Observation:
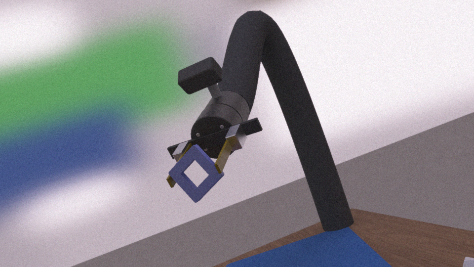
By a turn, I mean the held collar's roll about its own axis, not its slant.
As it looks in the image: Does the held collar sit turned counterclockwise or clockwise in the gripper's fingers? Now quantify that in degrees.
Counterclockwise, 27°
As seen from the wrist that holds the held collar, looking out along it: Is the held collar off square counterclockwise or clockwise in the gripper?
Clockwise
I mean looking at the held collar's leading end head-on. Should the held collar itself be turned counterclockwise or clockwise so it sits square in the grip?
Clockwise
